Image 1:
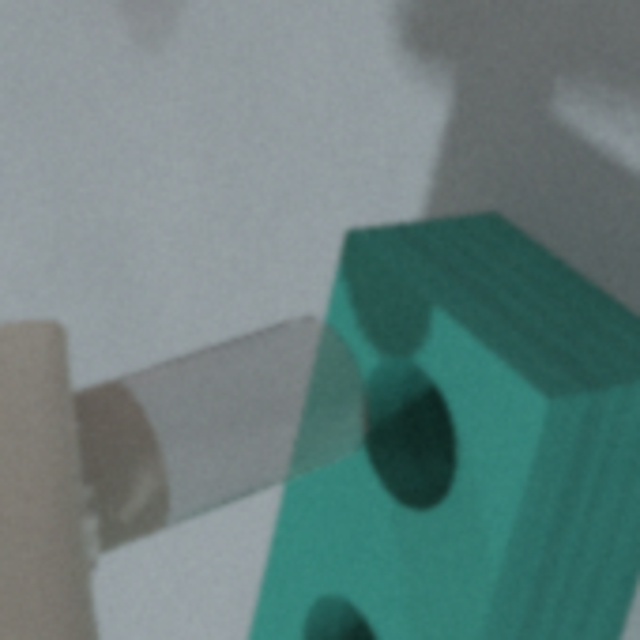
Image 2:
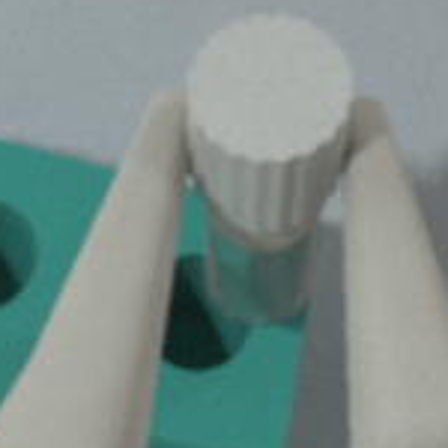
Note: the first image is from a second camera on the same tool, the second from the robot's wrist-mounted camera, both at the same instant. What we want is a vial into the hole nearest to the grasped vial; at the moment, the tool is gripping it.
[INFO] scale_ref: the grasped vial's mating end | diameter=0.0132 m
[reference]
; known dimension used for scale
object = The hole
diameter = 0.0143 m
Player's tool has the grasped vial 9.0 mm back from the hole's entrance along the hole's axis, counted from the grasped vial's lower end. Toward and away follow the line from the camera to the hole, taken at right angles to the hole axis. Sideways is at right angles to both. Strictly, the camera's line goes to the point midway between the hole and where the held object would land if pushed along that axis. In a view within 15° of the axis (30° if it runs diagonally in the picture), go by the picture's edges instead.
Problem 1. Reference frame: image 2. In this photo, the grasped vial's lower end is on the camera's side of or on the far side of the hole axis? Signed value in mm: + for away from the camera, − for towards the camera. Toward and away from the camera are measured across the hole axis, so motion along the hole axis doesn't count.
+3
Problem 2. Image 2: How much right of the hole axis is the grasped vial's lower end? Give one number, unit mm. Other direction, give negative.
+5
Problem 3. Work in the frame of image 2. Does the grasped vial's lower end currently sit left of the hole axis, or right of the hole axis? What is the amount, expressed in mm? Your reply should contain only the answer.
5 mm right
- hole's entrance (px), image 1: [407, 433]
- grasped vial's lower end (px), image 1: [331, 382]
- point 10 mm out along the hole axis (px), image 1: [323, 451]
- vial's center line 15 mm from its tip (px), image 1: [192, 433]
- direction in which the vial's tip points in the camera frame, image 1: [0.86, -0.17, 0.47]
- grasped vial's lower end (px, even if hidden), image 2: [259, 274]
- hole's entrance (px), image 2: [197, 310]
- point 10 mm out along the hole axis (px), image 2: [210, 278]
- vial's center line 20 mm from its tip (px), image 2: [263, 197]
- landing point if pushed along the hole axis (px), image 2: [245, 303]
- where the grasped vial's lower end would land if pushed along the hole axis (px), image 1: [406, 368]
